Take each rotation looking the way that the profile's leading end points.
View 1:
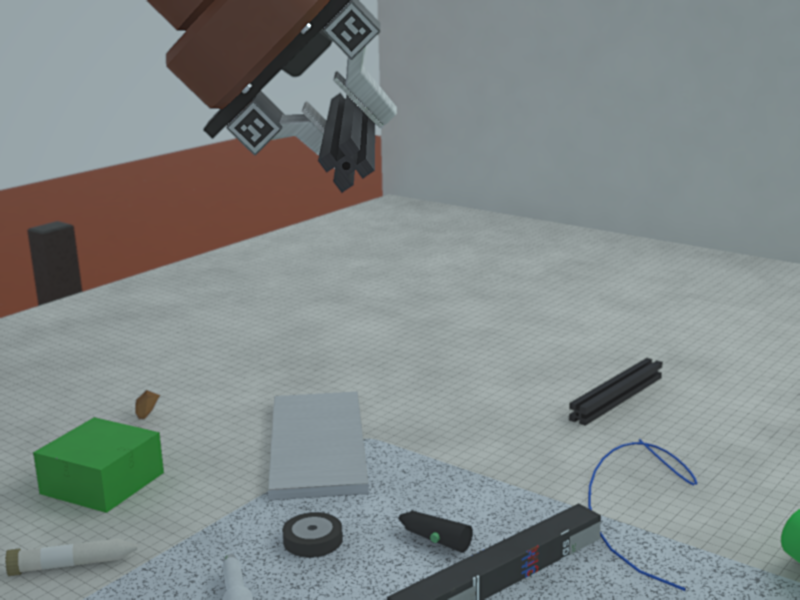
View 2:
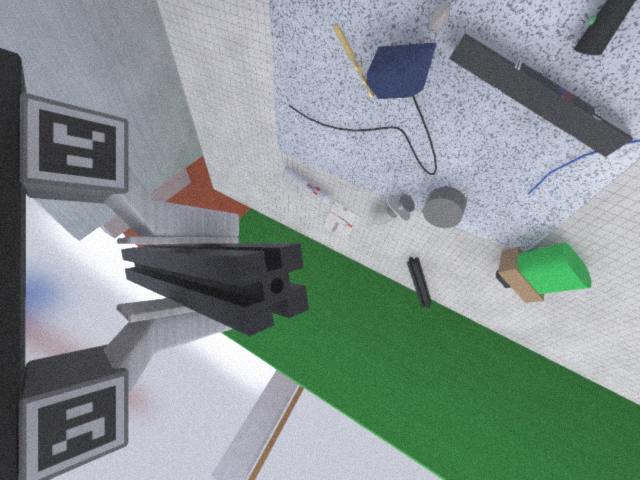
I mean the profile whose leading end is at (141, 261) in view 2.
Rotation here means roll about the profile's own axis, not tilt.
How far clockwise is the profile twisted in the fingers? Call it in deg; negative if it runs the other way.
-9
